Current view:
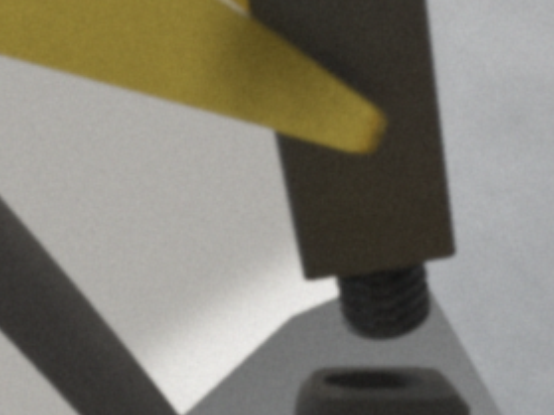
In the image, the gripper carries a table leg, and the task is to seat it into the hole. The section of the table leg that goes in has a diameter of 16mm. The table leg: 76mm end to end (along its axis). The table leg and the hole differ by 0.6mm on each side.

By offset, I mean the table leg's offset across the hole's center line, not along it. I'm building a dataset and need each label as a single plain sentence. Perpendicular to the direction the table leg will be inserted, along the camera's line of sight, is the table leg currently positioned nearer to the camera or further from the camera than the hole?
It is positioned further from the camera.
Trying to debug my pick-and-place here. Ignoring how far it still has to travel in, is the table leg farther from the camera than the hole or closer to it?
Farther
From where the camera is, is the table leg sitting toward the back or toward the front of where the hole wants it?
back
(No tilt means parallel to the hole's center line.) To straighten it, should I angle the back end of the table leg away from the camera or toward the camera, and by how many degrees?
Away from the camera, 29 degrees
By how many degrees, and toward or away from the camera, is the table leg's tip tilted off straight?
29 degrees, away from the camera.
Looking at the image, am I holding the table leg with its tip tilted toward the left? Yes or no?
No
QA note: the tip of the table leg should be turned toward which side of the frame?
Left
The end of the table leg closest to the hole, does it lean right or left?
It leans right.
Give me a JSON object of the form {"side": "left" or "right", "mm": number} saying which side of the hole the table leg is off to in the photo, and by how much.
{"side": "right", "mm": 2}
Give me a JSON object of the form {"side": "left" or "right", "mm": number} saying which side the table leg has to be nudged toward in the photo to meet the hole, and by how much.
{"side": "left", "mm": 2}
